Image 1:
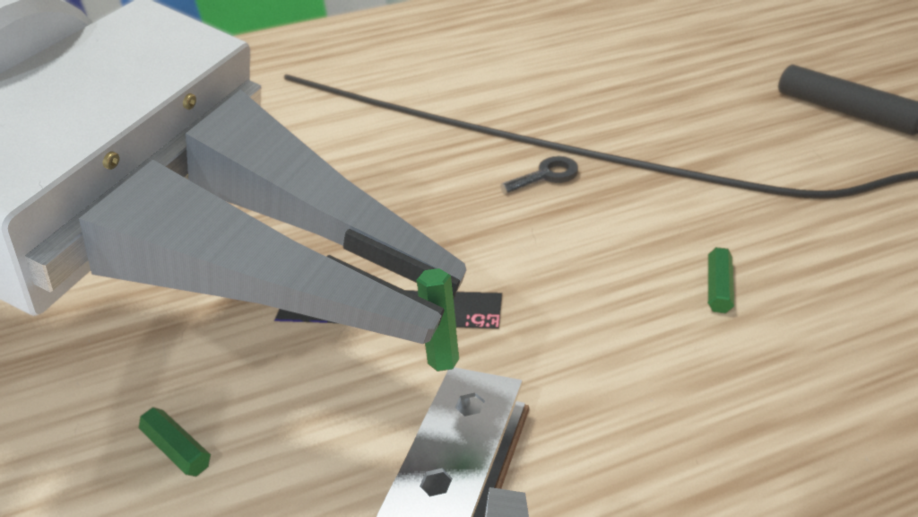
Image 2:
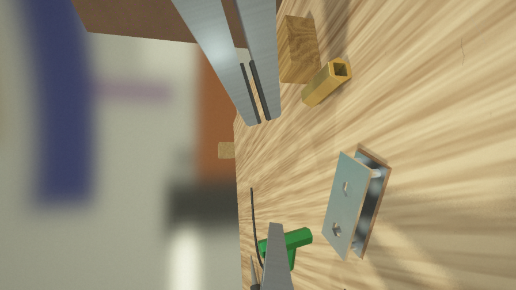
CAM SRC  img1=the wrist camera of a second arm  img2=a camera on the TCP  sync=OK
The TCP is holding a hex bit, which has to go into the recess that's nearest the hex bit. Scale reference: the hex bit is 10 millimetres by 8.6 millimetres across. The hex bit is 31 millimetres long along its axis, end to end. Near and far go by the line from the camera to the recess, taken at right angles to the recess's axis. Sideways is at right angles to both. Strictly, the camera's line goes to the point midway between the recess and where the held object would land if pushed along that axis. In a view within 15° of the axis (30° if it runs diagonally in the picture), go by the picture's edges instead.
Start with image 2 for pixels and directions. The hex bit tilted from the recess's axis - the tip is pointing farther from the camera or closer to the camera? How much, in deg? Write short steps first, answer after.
If it were straight, the hex bit would be seen about 62° from end-on
It's seen about 68° from end-on
Its back end leans 68 - 62 = 6° farther from the camera, so its tip points closer to the camera
Answer: 6 deg closer
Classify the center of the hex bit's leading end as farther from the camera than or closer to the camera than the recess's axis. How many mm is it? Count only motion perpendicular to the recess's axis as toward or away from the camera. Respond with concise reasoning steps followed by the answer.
Image 2: tip at [309, 234], recess at [336, 229]
Image 1: tip at [443, 363], recess at [469, 404]
Let g be the gap along the axis, d the offset away from image 2's camera, and s the offset downward in image 2
s ≈ 0.1 mm
In image 2 it looks 16.0 mm out along the axis: 0.83 g + 0.56 d = 16.0
In image 1 it looks -5.4 mm across the axis (right is positive): 0.96 d - 0.28 s = -5.4
Solving: g = 23.1 mm, d = -5.6 mm
Answer: 5.6 mm closer
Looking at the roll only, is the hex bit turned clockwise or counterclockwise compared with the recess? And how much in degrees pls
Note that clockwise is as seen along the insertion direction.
1 deg clockwise
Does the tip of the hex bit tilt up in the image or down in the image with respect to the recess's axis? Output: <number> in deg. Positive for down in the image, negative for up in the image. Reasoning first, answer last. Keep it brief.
Tip at [309, 234]
30 mm back along its center line: [262, 249]
If it were straight, that would be at [262, 242]
The difference has a component of 6.7 px down in the image
At about 1.91 px/mm, that's 6.7 / 1.91 = 3.5 mm
Its back end leans asin(3.5 / 30) = 7° that way, so its tip points up in the image
Answer: -7
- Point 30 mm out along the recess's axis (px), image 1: [457, 340]
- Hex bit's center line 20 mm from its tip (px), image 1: [437, 309]
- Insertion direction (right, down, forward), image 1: [0.14, 0.77, 0.62]
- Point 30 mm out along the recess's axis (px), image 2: [295, 236]
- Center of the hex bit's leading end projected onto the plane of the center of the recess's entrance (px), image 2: [341, 229]
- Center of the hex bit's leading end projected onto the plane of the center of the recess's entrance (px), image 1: [454, 411]
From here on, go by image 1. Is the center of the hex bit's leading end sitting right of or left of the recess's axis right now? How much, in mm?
5.5 mm left
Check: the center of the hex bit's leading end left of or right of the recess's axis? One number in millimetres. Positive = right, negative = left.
-5.5
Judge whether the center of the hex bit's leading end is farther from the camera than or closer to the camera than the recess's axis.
Closer
